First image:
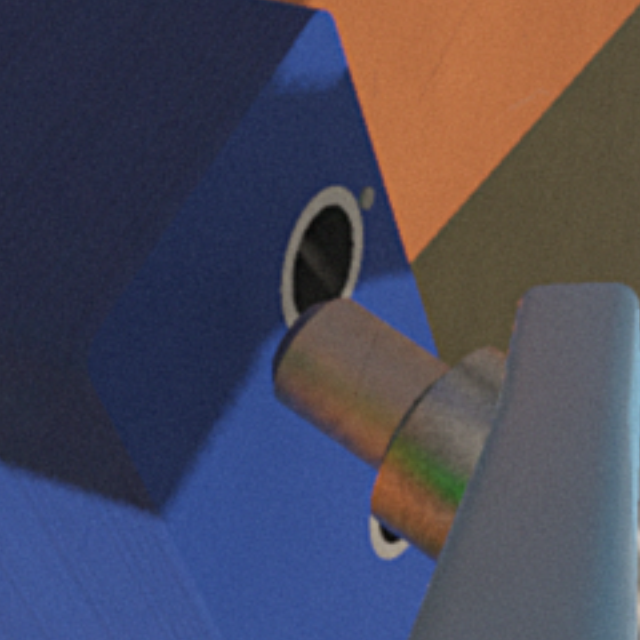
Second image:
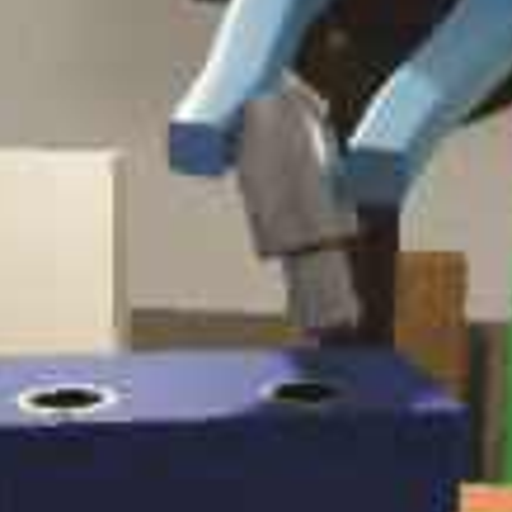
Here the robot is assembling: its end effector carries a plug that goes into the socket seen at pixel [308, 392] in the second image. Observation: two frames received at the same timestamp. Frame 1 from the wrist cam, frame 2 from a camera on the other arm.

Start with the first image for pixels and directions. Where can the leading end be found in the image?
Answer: (300, 340)
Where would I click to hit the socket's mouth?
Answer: (322, 264)
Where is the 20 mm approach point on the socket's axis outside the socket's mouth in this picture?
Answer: (531, 314)
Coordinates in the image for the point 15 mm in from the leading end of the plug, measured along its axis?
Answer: (446, 441)
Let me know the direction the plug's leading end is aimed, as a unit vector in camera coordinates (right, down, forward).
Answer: [-0.81, -0.55, 0.21]
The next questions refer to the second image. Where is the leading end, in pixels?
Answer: (333, 333)
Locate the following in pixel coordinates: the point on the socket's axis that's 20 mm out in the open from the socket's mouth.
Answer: (311, 254)
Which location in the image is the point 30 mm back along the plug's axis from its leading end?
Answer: (282, 146)
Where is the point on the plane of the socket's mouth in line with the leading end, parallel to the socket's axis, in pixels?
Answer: (332, 371)
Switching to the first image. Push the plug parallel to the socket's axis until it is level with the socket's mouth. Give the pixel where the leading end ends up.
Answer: (236, 324)
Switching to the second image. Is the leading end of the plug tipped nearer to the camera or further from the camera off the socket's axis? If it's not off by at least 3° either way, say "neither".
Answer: nearer
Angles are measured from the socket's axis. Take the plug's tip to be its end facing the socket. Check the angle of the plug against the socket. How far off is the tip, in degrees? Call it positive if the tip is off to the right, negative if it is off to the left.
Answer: +17°
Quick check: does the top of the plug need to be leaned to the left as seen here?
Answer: No.
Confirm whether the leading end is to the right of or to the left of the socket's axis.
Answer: right
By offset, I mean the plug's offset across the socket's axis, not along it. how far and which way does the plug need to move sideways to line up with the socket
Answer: 3.6 mm left
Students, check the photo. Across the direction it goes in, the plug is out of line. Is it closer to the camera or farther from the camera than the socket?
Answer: Farther
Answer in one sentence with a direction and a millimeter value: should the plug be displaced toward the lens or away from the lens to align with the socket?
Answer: It should be displaced 13.3 mm toward the lens.
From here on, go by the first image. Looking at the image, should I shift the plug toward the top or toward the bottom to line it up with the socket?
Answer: Shift it toward the top of the image.
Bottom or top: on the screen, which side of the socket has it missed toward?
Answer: bottom
